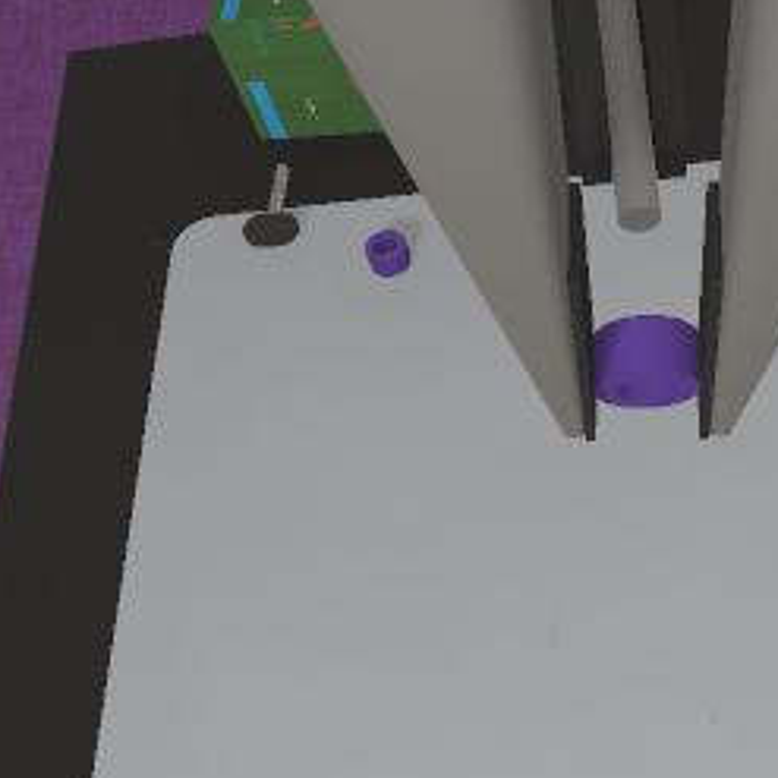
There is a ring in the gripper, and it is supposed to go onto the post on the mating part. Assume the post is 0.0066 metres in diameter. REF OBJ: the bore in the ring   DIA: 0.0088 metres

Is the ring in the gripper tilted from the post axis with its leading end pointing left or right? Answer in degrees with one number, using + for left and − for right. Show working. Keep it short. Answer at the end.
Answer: Leading end at (645, 335)
10 mm back along its center line: (648, 400)
If it were straight, that would be at (652, 397)
The difference has a component of 3.9 px left
At about 6.94 px/mm, that's 3.9 / 6.94 = 0.6 mm
Its rear end leans asin(0.6 / 10) = 3° that way, so its leading end points right
Answer: -3

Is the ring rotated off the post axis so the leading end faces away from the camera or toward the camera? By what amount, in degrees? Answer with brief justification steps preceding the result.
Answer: Leading end at (645, 335)
10 mm back along its center line: (648, 400)
If it were straight, that would be at (652, 397)
The difference has a component of 2.5 px away from the camera
At about 2.95 px/mm, that's 2.5 / 2.95 = 0.8 mm
Its rear end leans asin(0.8 / 10) = 5° that way, so its leading end points toward the camera
Answer: 5° toward

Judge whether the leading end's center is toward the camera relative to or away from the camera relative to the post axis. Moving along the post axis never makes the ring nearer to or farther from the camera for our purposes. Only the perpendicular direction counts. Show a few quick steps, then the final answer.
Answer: Leading end at (645, 335), post at (639, 220)
Gap along the axis ≈ 17.6 mm
Pushed straight on, it lands at (633, 231)
Its miss has a component of 11.0 px away from the camera
Scale that way ≈ 3.72 px/mm
Offset = 11.0 / 3.72 = 3.0 mm
Answer: Away

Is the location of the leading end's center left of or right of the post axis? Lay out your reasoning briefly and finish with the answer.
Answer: Leading end at (645, 335), post at (639, 220)
Gap along the axis ≈ 17.6 mm
Pushed straight on, it lands at (633, 231)
Its miss has a component of 7.8 px left
Scale that way ≈ 6.68 px/mm
Offset = 7.8 / 6.68 = 1.2 mm
Answer: Left

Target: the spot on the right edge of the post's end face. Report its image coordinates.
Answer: (661, 217)

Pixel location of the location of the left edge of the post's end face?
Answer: (617, 222)

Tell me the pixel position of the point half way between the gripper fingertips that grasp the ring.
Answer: (647, 396)

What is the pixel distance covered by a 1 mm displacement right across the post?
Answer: 6.7

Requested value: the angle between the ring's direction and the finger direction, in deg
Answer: 98

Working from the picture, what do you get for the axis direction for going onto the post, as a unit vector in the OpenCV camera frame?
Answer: [-0.11, -0.94, 0.32]

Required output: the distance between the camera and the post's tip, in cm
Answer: 19.0 cm

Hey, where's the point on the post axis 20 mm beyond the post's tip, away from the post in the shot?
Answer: (653, 340)

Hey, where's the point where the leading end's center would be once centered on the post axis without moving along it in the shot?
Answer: (652, 325)
